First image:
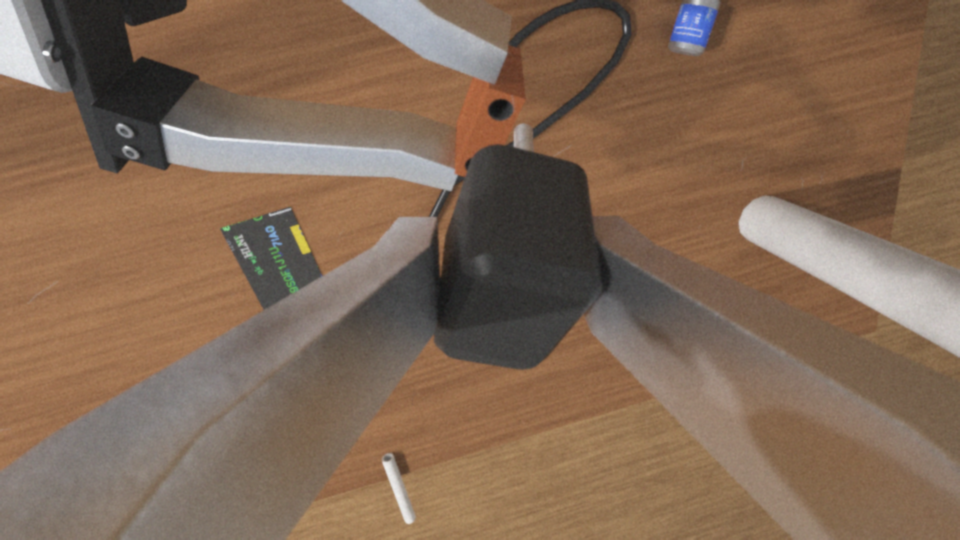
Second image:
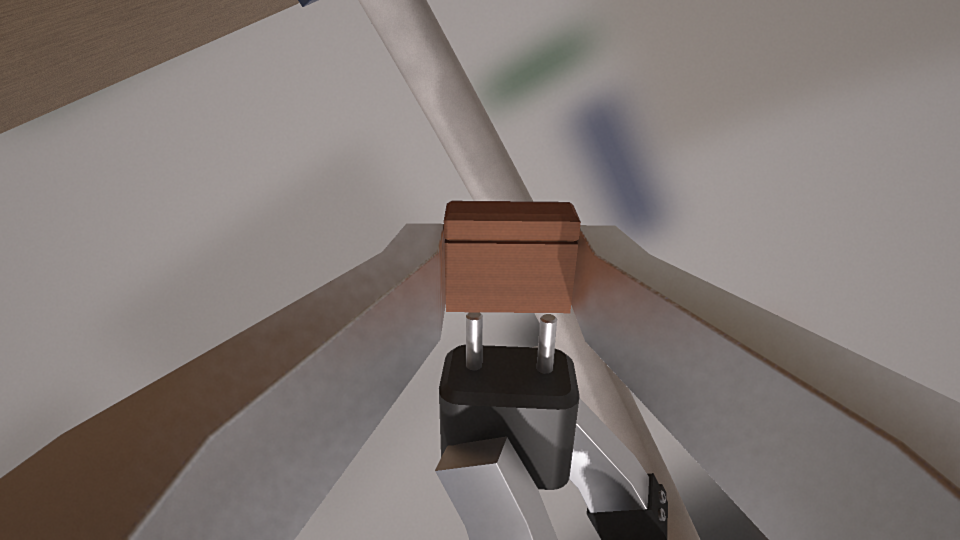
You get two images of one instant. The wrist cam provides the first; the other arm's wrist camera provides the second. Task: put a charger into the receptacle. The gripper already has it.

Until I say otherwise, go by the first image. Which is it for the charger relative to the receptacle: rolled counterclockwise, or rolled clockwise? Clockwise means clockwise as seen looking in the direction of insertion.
Counterclockwise
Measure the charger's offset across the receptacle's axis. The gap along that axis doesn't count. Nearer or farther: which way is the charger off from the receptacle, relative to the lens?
Farther
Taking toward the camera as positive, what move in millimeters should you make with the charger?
0.7 mm
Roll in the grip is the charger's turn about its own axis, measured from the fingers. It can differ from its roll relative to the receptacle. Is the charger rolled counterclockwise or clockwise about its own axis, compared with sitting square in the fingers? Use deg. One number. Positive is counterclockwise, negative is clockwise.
-16
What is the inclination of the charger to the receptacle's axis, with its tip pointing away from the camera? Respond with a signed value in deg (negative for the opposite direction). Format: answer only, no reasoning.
1
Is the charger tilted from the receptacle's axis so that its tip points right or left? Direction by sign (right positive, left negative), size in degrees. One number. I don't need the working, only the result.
3
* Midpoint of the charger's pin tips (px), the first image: (510, 160)
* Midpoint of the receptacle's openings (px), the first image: (487, 139)
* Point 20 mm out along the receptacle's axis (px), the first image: (489, 193)
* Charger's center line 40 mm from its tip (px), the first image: (510, 288)
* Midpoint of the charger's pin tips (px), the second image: (511, 315)
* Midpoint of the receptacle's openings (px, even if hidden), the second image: (507, 301)
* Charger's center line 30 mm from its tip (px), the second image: (507, 407)
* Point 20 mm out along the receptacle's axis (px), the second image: (504, 367)
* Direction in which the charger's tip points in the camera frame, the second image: [0.01, -0.90, -0.44]
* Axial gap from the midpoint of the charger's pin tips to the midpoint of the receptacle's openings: 7.8 mm
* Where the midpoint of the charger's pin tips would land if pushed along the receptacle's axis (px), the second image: (512, 289)
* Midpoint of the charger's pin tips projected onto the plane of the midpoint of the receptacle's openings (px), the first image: (509, 140)
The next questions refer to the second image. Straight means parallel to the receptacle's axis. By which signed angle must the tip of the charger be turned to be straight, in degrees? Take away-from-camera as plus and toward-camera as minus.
-3°
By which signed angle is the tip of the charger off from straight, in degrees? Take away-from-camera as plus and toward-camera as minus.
+3°
